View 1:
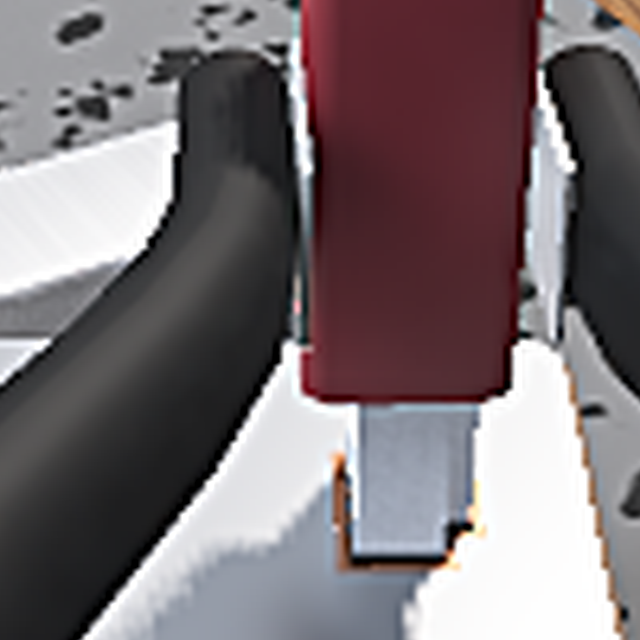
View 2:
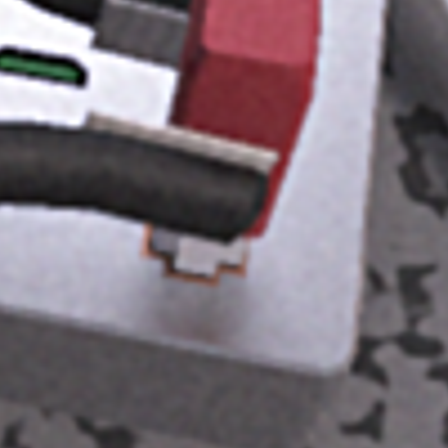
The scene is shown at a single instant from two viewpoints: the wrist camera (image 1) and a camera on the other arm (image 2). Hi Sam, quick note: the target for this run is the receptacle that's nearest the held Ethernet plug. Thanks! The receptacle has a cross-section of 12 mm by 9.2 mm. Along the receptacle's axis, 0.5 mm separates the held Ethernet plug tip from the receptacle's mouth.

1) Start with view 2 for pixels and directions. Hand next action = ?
It's lined up and straight, so push it straight in.
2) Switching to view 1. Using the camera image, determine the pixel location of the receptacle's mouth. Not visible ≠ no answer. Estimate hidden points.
[393, 510]
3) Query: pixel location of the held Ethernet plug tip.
[392, 503]
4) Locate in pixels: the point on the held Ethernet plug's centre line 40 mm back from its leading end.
[416, 39]
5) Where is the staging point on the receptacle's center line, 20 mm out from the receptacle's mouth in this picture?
[404, 296]
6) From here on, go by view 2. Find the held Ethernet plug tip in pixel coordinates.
[198, 235]
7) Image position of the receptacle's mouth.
[196, 237]
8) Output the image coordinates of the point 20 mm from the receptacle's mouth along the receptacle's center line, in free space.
[216, 165]
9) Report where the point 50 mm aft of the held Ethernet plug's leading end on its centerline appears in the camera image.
[256, 32]
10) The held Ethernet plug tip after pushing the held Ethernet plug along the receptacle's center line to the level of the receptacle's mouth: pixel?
[197, 237]
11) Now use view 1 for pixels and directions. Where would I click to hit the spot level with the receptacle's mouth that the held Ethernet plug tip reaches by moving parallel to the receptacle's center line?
[392, 508]
